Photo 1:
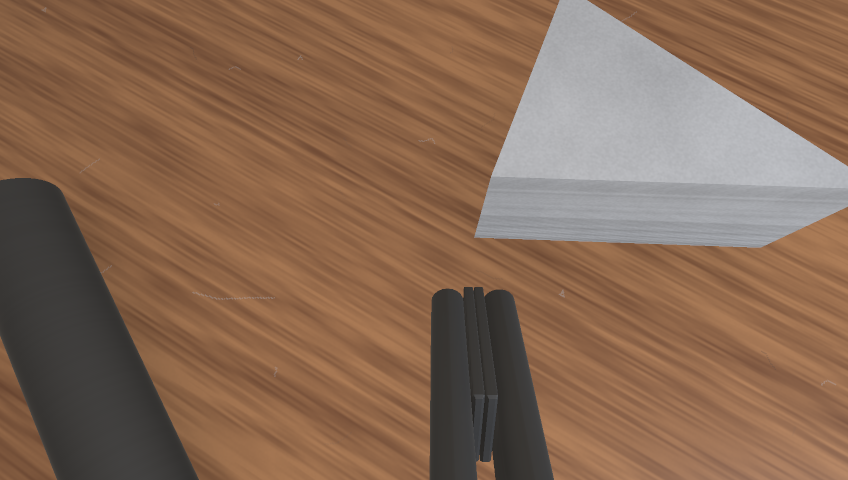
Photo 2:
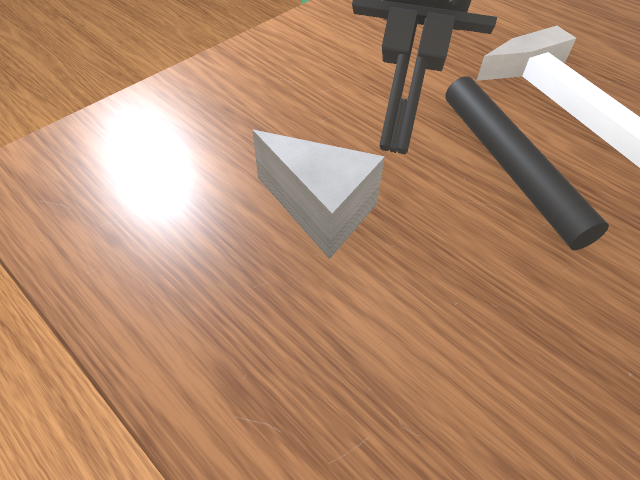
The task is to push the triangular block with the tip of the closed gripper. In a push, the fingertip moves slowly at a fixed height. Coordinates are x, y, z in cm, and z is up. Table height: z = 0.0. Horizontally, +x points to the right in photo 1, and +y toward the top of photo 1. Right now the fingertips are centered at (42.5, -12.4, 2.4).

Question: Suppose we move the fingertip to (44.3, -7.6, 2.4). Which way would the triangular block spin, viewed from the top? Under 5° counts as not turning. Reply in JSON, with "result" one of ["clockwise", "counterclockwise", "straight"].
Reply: {"result": "clockwise"}

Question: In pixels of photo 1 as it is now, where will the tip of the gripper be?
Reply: (536, 136)

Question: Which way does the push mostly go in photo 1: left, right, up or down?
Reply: up

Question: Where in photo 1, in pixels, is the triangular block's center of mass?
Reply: (609, 154)

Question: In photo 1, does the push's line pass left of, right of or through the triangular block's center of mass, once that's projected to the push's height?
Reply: Left of it
